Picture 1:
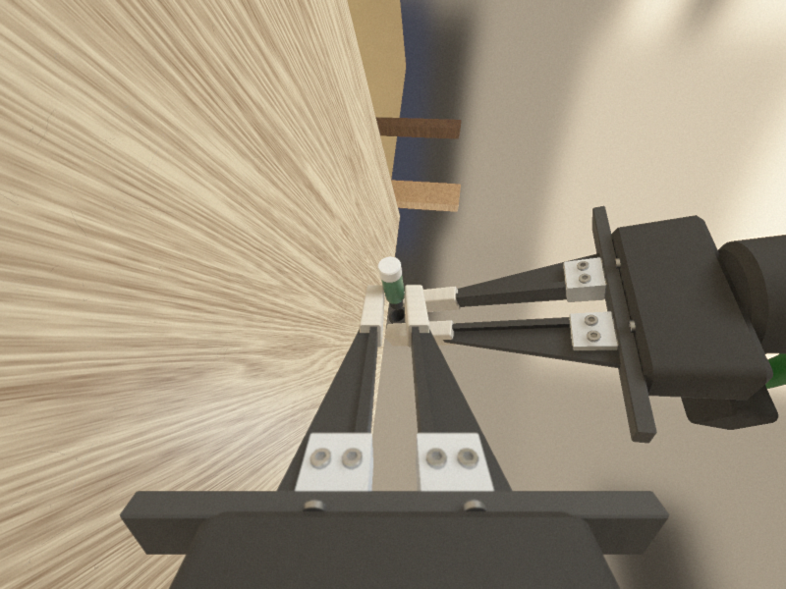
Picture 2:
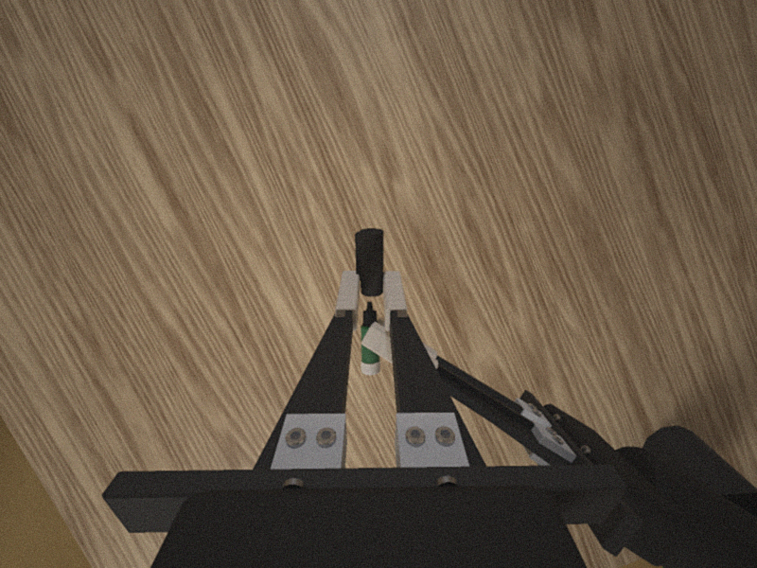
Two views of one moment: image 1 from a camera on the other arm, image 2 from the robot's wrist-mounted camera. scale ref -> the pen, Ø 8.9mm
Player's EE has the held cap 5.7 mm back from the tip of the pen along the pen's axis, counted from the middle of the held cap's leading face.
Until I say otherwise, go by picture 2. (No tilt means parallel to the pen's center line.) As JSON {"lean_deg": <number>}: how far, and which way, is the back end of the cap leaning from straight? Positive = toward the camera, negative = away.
{"lean_deg": 16}
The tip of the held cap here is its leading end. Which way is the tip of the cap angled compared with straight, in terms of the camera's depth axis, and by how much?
Away from the camera, 16°
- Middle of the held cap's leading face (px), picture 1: [398, 315]
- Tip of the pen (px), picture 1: [397, 308]
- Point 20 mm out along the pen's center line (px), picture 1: [400, 323]
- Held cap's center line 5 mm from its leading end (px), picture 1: [401, 319]
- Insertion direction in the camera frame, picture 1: [-0.11, -0.53, -0.84]
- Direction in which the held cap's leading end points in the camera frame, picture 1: [-0.37, -0.54, -0.75]
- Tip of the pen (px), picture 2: [369, 301]
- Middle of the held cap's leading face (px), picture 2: [372, 292]
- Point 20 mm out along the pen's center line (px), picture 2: [369, 267]
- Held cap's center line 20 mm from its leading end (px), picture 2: [371, 259]
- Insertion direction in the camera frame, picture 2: [0.01, 0.99, 0.15]
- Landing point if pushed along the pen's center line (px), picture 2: [372, 301]
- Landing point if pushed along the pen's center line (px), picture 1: [397, 310]
